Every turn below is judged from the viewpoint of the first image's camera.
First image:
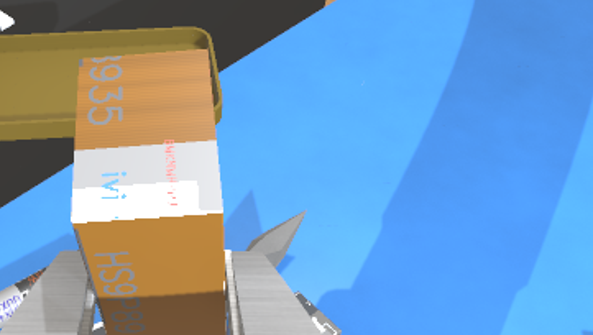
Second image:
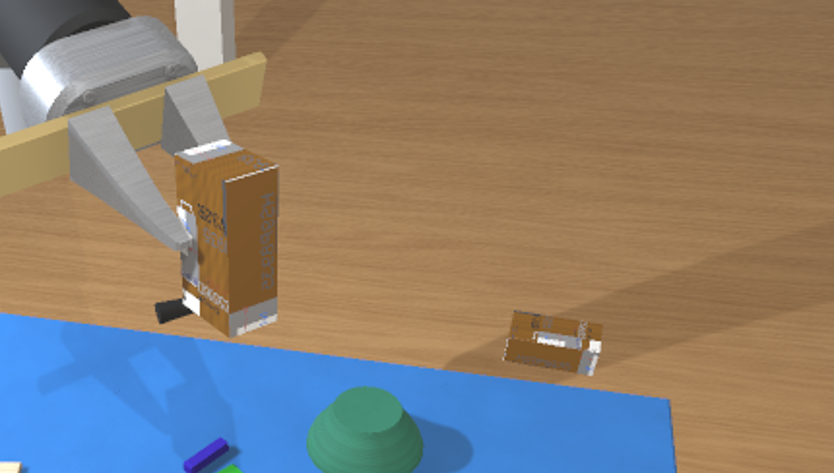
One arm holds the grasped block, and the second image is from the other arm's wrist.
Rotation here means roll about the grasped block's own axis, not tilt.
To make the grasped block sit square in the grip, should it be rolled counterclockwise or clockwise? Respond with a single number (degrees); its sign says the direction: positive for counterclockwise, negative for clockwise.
-5
